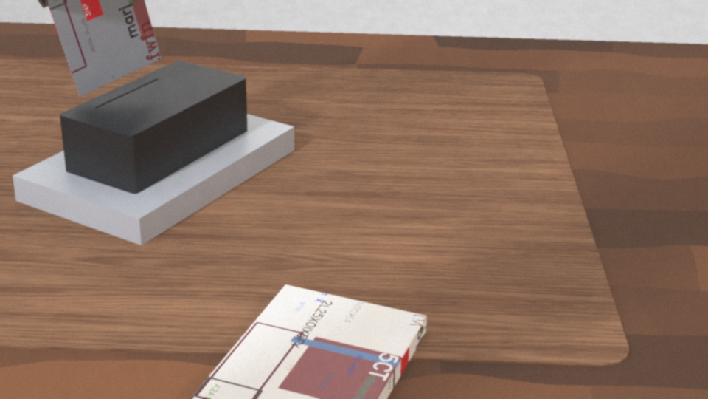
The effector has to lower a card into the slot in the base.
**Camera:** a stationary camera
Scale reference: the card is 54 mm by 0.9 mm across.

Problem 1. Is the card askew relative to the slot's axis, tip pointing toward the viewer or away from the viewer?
away

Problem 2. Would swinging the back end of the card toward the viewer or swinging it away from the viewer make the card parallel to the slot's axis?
away

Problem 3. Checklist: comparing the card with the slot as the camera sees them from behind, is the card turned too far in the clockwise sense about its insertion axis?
Yes

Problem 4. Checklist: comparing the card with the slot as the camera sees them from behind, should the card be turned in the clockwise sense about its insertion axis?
No

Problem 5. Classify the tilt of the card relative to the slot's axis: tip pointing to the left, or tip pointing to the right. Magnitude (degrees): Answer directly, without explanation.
11° right

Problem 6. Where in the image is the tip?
(121, 77)

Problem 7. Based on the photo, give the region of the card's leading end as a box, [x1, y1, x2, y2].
[81, 59, 159, 95]

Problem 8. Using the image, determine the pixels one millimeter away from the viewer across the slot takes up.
0.6

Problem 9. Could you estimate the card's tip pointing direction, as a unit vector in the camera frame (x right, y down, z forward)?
[0.13, 0.77, 0.63]

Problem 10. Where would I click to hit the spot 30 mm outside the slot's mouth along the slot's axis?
(123, 44)

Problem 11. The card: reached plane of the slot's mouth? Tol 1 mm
no

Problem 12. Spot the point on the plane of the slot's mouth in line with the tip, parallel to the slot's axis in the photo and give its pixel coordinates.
(122, 93)

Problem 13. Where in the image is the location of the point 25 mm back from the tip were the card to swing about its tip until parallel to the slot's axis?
(117, 36)

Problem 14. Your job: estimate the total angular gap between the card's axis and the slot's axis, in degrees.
15
